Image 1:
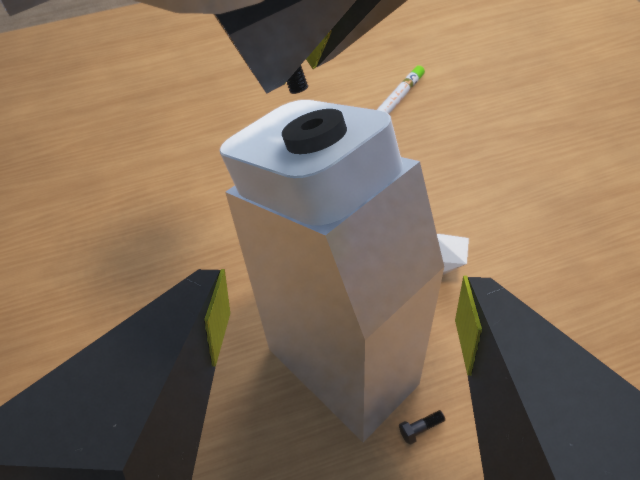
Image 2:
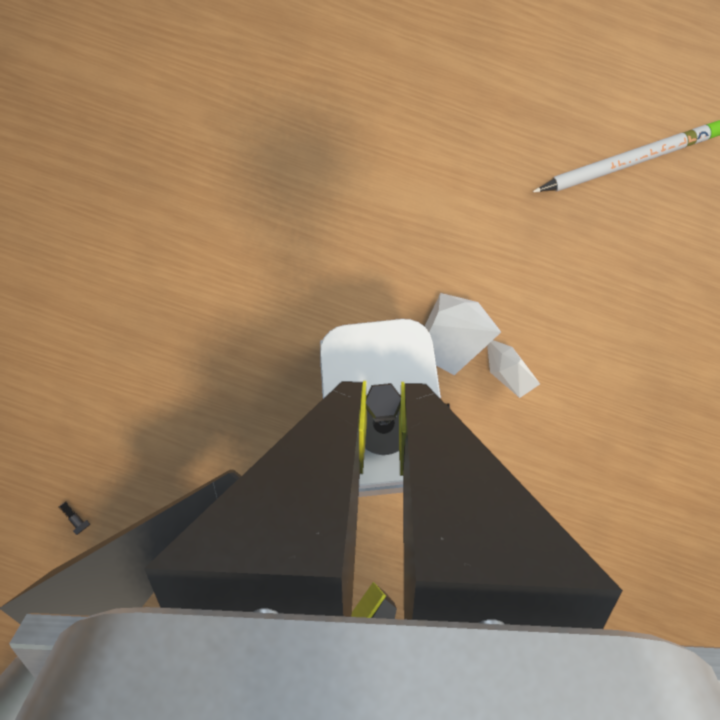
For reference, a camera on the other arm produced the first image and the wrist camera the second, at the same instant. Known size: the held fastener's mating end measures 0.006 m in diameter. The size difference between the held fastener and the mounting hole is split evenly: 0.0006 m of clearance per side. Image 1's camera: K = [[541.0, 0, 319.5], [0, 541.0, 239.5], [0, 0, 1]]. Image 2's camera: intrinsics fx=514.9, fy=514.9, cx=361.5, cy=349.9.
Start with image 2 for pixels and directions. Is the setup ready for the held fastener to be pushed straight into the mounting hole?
Yes. It's lined up and straight, so push it straight in.
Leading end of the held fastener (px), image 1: [299, 89]
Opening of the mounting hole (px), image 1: [311, 124]
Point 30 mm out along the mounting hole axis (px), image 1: [277, 26]
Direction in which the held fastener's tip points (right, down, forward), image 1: [0.30, 0.78, 0.55]
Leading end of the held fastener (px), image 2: [383, 415]
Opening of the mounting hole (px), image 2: [383, 422]
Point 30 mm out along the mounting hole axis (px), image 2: [383, 403]
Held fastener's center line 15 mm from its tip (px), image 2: [383, 405]
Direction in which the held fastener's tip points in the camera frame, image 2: [0.04, 0.31, 0.95]
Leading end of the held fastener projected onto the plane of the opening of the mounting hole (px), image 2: [383, 422]
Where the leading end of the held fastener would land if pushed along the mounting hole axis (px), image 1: [311, 124]
